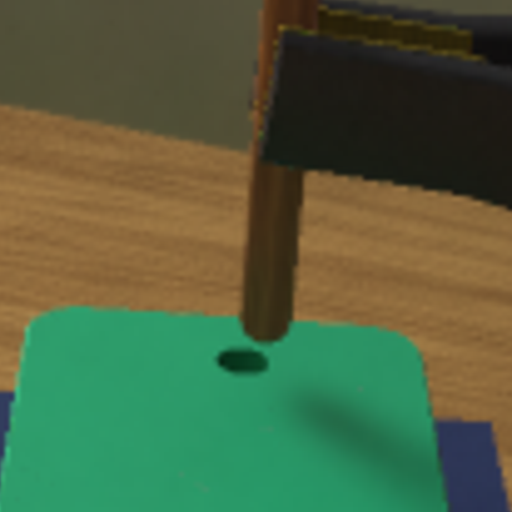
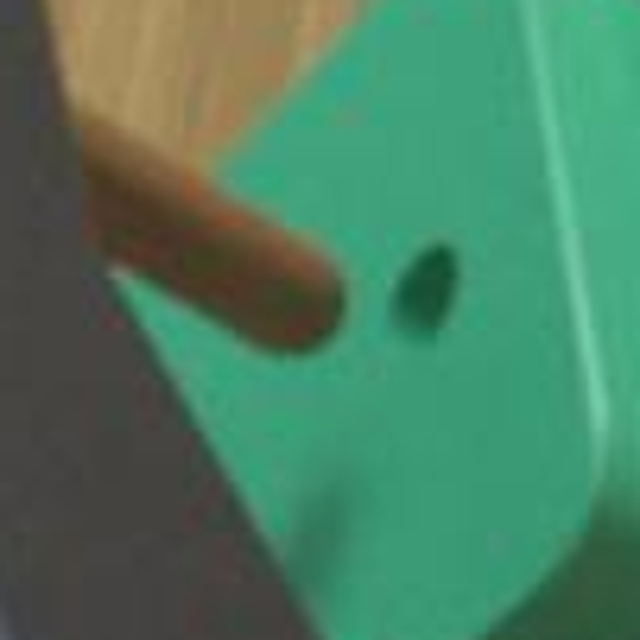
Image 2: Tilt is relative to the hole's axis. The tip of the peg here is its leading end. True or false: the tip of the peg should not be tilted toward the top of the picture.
False
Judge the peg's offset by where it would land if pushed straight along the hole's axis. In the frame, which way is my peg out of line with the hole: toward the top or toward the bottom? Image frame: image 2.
bottom
